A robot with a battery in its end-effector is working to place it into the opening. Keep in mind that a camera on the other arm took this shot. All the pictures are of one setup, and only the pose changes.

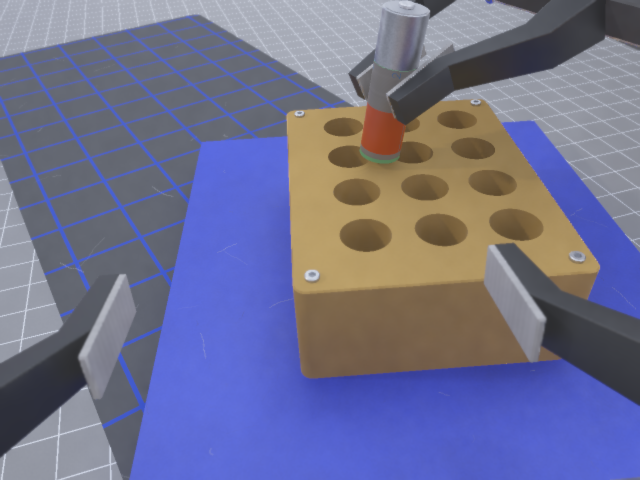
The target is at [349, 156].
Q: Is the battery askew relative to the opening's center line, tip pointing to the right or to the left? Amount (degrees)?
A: 7° left

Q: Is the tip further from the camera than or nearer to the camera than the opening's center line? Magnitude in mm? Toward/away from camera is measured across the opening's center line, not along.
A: 3 mm nearer
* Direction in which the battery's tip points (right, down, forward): [-0.09, 0.76, 0.64]

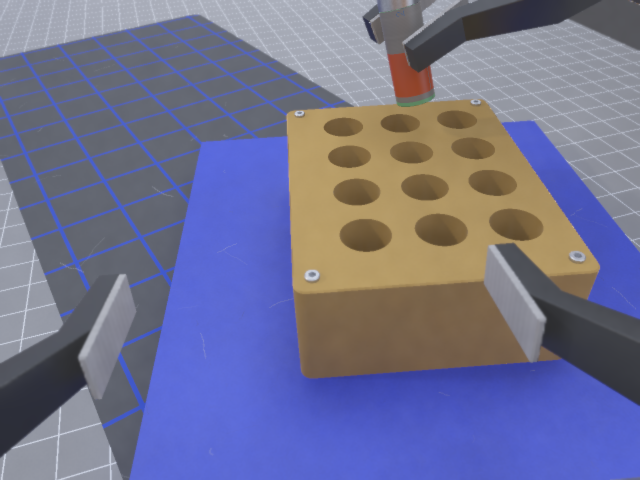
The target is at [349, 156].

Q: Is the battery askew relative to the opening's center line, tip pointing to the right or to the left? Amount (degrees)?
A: 14° right

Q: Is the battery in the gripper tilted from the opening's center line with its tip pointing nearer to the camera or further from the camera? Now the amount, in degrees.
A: 9° nearer

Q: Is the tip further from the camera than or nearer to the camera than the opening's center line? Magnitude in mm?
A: 19 mm further
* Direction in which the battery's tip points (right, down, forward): [0.26, 0.85, 0.47]

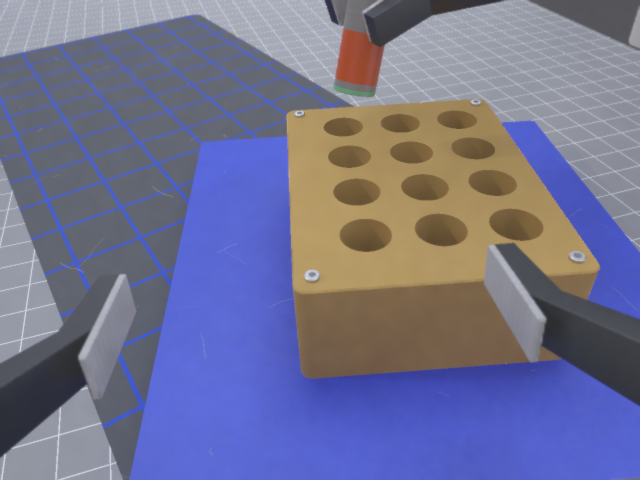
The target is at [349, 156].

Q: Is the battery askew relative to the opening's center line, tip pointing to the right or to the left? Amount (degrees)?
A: 10° left

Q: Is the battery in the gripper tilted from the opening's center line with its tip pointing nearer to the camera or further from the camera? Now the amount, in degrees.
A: 16° nearer

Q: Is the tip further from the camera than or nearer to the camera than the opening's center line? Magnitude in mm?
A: 1 mm further
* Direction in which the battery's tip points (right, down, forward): [-0.16, 0.90, 0.40]

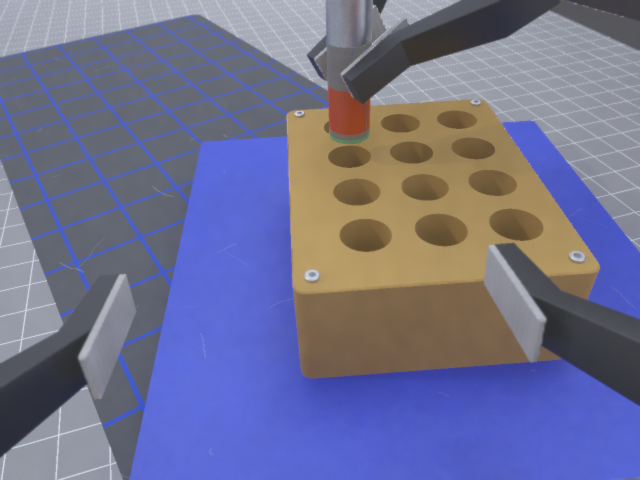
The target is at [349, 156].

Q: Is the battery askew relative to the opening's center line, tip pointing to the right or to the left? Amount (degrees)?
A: 0°

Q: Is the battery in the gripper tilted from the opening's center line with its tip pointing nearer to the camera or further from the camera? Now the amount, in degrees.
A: 0°

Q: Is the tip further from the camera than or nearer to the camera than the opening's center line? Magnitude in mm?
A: 0 mm
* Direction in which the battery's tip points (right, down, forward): [0.04, 0.77, 0.64]

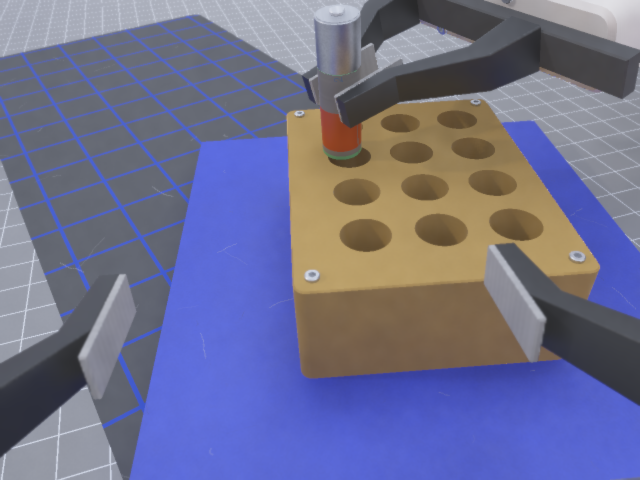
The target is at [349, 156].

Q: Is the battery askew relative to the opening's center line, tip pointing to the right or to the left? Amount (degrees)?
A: 1° right

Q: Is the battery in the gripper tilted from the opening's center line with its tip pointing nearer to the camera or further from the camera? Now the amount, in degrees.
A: 6° further

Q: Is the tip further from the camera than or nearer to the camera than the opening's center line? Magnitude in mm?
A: 4 mm further
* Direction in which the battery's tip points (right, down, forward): [0.06, 0.70, 0.71]

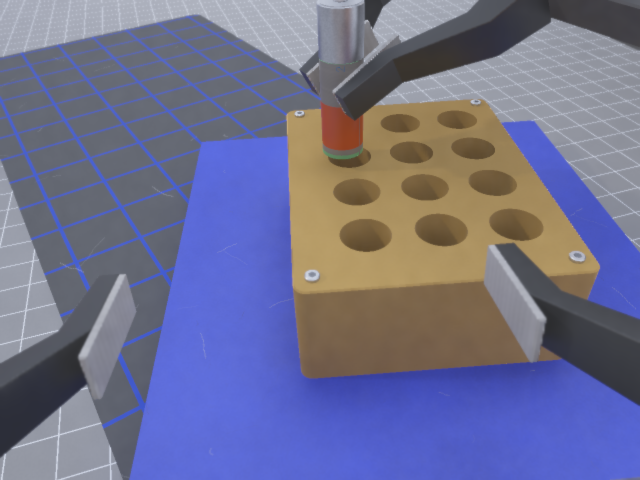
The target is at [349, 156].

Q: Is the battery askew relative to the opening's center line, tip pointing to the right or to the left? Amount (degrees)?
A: 0°

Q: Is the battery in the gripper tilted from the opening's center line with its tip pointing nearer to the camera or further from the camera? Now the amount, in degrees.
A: 1° nearer

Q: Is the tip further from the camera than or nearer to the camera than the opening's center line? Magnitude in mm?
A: 3 mm nearer
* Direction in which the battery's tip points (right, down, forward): [0.04, 0.78, 0.62]

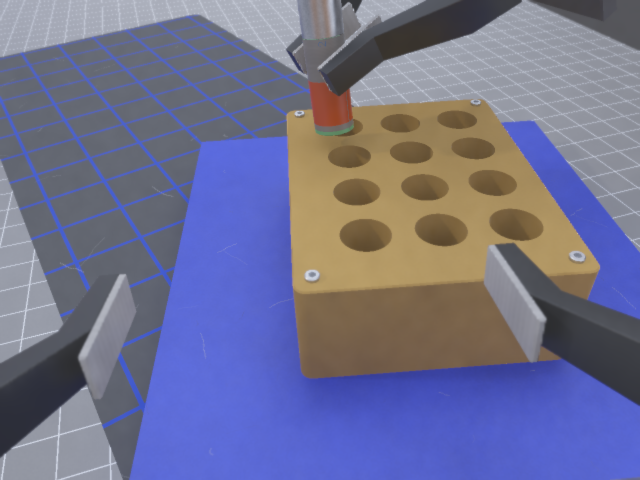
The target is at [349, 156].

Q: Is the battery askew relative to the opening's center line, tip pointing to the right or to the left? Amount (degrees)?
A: 6° right

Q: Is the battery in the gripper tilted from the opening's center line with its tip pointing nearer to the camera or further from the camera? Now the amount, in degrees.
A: 8° nearer

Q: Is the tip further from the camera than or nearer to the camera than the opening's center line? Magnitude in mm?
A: 8 mm further
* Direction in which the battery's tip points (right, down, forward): [0.13, 0.85, 0.51]
